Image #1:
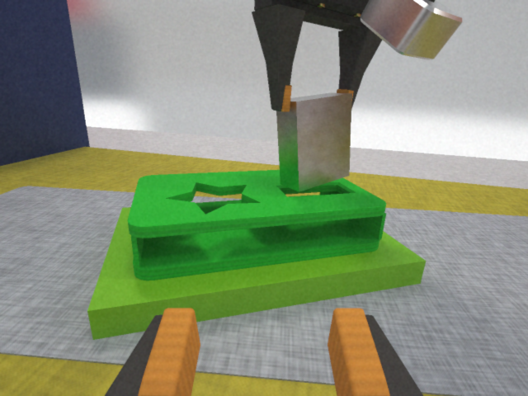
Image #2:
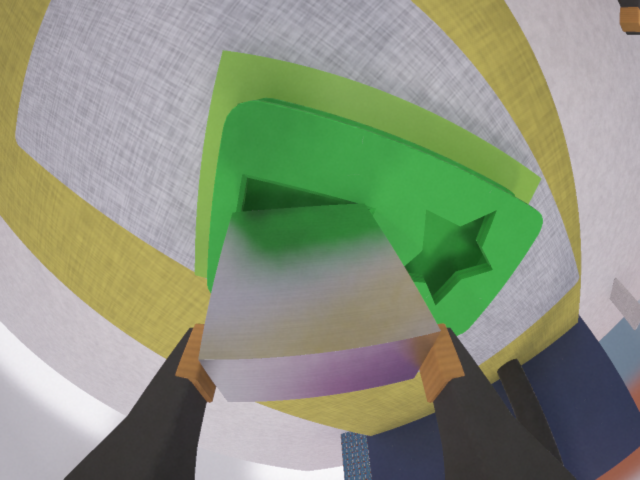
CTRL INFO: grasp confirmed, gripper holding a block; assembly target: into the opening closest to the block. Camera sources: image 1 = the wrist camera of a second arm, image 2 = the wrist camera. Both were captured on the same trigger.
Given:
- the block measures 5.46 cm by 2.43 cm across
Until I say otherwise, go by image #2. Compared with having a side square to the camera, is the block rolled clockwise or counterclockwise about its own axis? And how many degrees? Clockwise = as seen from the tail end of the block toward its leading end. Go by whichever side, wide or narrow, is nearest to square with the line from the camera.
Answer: Clockwise, 5°

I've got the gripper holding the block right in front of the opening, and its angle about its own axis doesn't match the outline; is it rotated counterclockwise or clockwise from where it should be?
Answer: It's rotated 17° counterclockwise from where it should be.

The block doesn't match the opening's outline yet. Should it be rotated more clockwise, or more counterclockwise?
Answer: It should be rotated more clockwise.

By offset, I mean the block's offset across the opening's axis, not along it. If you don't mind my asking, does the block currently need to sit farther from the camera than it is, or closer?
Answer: closer

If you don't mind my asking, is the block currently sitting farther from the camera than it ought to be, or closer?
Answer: farther
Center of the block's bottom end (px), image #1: (315, 179)
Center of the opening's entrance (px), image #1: (315, 189)
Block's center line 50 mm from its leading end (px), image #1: (314, 118)
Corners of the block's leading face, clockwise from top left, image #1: (280, 184), (328, 169), (349, 175), (299, 192)
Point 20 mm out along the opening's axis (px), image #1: (317, 165)
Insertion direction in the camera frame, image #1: [-0.04, 0.94, 0.34]
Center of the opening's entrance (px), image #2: (302, 220)
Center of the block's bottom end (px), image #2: (300, 232)
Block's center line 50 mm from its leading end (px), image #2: (315, 326)
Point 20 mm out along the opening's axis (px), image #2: (300, 244)
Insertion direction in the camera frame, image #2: [-0.03, -0.54, 0.84]
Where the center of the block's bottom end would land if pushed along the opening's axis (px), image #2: (300, 224)
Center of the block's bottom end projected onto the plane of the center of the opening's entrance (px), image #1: (314, 188)

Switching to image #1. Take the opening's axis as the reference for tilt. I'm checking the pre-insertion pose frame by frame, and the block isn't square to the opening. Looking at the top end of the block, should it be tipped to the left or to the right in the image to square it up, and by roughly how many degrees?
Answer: To the right, about 6°

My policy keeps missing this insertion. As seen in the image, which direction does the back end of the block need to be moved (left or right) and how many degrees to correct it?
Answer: Right, 6 degrees
